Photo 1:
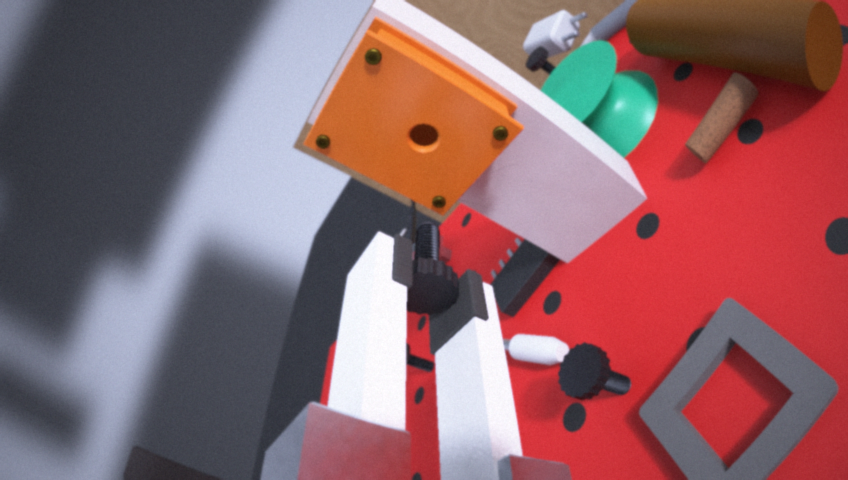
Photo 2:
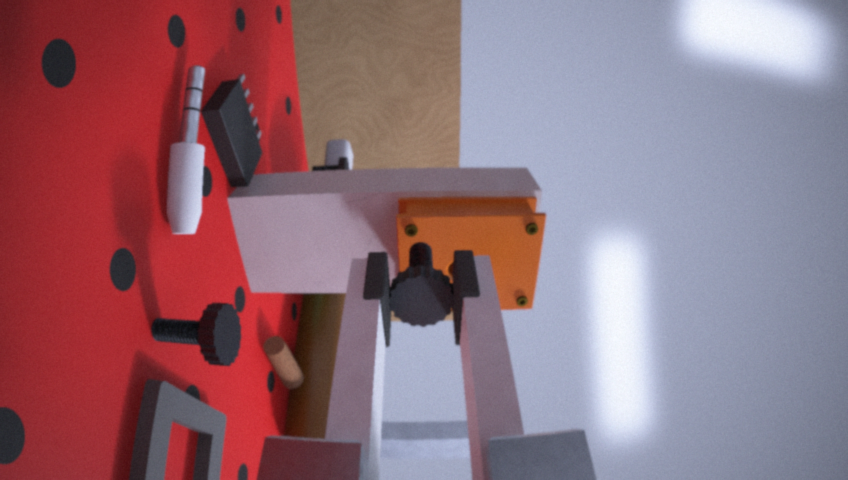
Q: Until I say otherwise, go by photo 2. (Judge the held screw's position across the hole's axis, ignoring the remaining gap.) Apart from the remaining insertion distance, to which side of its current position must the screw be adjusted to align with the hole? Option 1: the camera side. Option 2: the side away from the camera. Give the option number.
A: 2

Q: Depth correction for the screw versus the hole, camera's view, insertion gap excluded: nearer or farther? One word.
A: farther

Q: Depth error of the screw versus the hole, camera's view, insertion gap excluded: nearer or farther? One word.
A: nearer

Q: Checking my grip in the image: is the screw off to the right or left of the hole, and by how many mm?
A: Left, 14 mm

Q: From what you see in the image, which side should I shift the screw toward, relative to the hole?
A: The right

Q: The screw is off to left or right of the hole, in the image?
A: Left

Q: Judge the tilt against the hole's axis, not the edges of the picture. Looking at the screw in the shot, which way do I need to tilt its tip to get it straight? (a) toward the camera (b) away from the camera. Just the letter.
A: b
